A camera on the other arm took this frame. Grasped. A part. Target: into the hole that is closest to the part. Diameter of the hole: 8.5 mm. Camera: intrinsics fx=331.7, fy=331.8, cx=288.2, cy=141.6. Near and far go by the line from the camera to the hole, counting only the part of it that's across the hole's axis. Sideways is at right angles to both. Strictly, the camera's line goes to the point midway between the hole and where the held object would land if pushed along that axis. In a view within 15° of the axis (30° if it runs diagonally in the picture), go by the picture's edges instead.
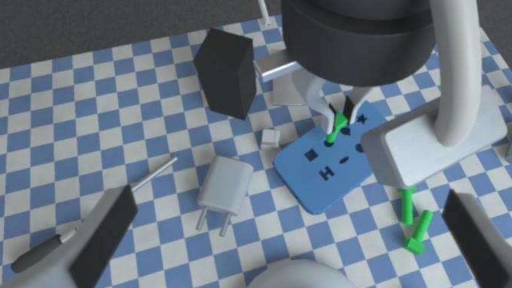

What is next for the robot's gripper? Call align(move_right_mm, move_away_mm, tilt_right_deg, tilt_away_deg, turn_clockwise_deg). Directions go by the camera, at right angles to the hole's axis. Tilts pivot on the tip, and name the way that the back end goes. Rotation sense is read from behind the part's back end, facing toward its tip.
align(-0.1, 0.0, 0, 0, 0)
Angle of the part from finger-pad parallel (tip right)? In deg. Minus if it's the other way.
0
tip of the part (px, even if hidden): (329,138)
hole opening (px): (328,142)
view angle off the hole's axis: 26 deg
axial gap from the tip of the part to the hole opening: 7.9 mm
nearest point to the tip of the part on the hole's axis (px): (329,138)
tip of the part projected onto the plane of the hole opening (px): (328,142)
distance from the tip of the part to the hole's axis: 0.1 mm
